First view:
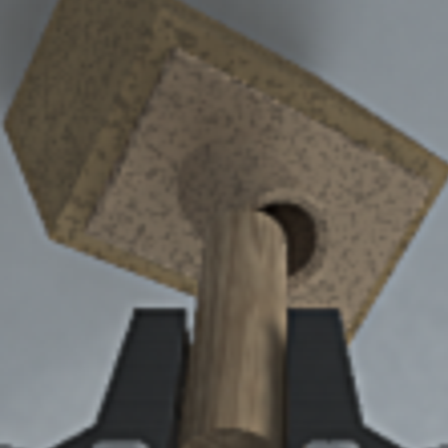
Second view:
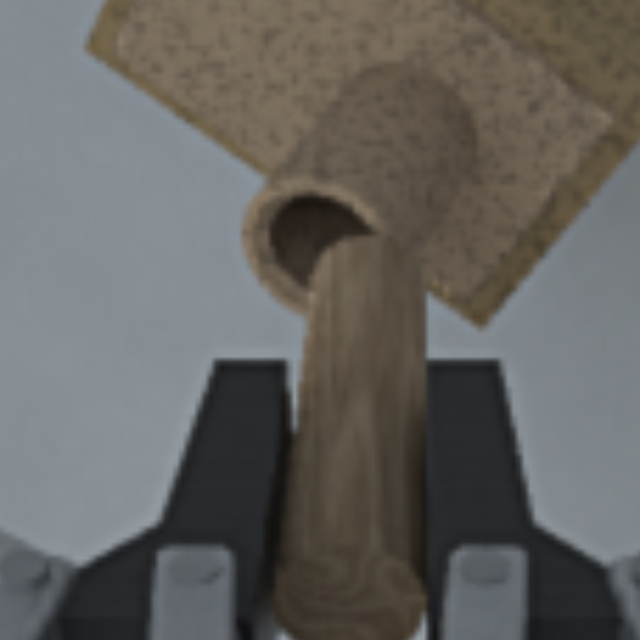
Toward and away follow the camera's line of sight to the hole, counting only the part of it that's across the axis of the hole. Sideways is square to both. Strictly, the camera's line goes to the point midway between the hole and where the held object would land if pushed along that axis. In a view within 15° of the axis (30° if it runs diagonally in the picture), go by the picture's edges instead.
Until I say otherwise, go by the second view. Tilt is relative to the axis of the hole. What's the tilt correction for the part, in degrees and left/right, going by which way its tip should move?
13° right
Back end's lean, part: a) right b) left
a
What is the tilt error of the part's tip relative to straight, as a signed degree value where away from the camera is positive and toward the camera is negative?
+14°
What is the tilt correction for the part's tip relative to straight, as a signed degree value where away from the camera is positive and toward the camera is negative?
-14°
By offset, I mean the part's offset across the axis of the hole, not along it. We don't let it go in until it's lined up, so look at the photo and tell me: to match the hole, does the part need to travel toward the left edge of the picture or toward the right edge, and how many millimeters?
Toward the left edge, 7.8 mm
